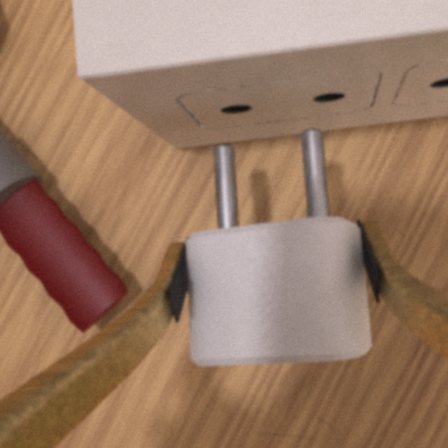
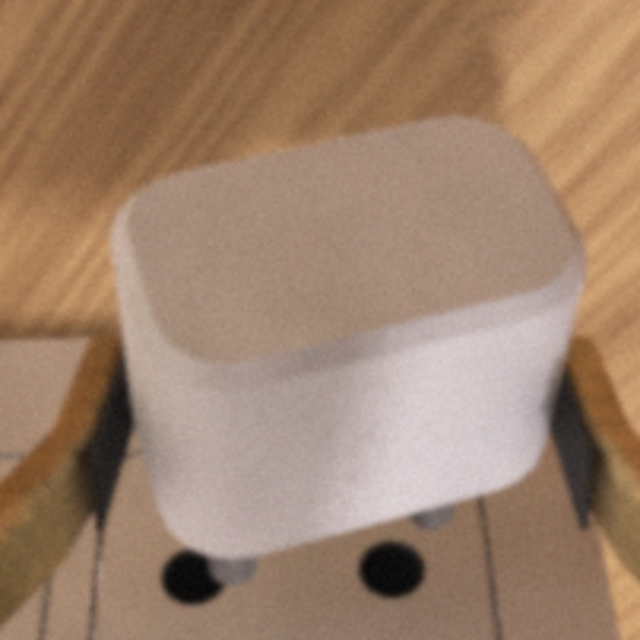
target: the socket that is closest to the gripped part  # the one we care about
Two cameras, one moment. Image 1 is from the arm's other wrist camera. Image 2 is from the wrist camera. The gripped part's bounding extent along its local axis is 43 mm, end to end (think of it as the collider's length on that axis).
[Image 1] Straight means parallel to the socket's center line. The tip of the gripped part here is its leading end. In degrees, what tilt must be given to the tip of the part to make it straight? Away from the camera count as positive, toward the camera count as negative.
-5°
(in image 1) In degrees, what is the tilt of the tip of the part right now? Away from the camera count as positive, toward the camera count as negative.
+5°
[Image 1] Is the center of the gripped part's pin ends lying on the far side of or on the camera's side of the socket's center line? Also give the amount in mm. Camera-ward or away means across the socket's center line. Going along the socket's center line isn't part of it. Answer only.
1.0 mm to the camera's side
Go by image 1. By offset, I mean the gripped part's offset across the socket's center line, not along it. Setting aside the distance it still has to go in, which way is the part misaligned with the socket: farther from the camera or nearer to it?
Nearer
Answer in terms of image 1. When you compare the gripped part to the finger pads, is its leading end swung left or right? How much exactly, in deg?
2 degrees right
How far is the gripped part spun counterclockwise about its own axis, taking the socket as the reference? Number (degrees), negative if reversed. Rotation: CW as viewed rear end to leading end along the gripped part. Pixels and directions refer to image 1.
16
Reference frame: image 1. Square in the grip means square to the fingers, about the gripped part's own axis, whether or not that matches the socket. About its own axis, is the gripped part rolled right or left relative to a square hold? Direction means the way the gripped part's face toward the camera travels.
Left
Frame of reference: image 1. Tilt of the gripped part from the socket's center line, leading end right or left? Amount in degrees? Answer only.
2 degrees right
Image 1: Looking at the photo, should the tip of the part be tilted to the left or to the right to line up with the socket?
To the left.
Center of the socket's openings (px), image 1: [282, 103]
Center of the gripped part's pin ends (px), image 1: [266, 139]
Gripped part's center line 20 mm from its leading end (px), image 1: [273, 238]
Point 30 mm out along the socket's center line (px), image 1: [298, 251]
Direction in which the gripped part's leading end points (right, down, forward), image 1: [-0.07, -0.98, 0.19]
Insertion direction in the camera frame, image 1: [-0.10, -0.99, 0.12]
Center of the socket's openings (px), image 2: [293, 572]
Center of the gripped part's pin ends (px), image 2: [333, 539]
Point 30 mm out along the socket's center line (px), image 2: [284, 367]
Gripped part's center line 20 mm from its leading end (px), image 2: [339, 415]
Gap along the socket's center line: 7.1 mm
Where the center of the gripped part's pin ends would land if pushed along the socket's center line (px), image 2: [333, 582]
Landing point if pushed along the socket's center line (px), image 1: [262, 104]
